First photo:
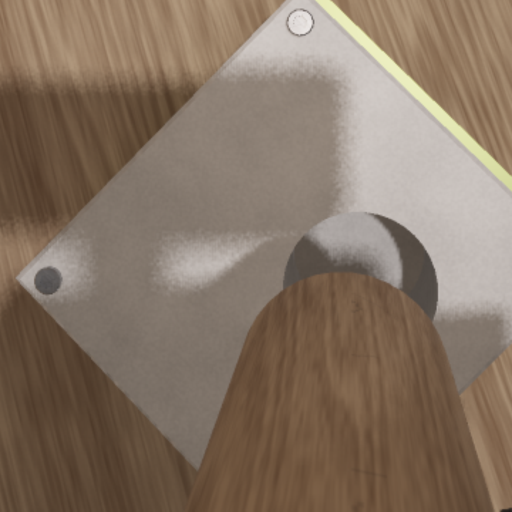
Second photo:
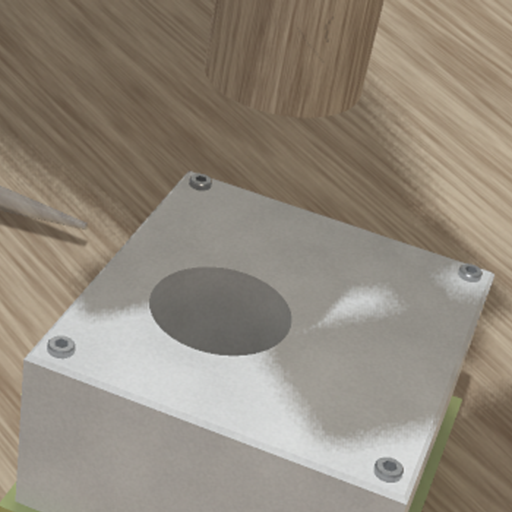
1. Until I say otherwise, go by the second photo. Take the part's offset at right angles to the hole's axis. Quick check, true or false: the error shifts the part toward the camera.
True
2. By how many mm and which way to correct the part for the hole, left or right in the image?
4 mm left
